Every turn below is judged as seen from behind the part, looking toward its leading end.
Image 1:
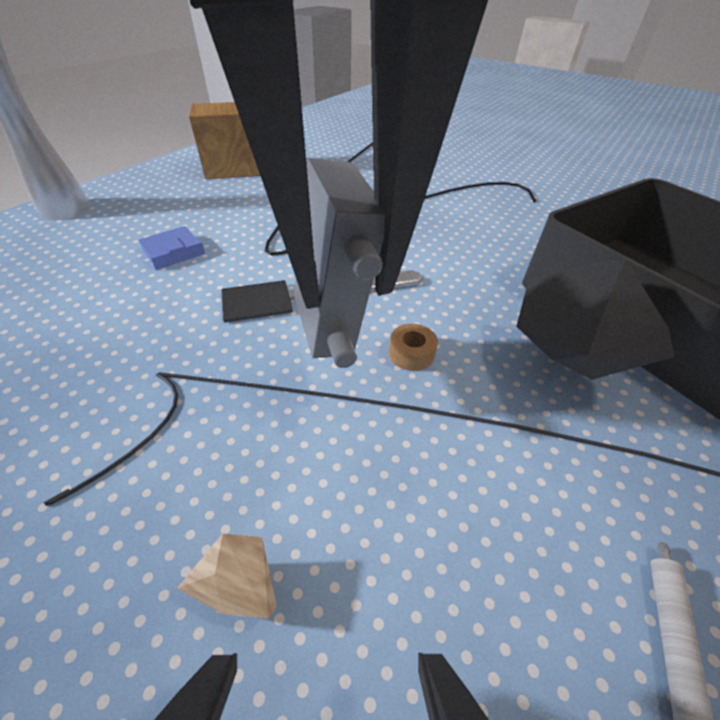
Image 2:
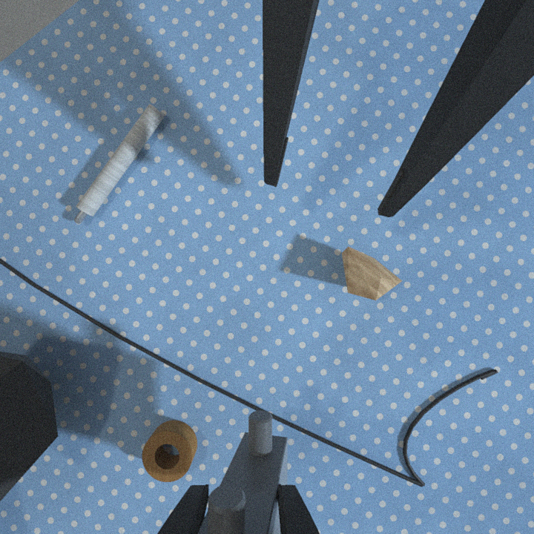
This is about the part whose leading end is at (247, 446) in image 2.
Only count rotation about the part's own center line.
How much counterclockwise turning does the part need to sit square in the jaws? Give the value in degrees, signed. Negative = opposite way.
-12
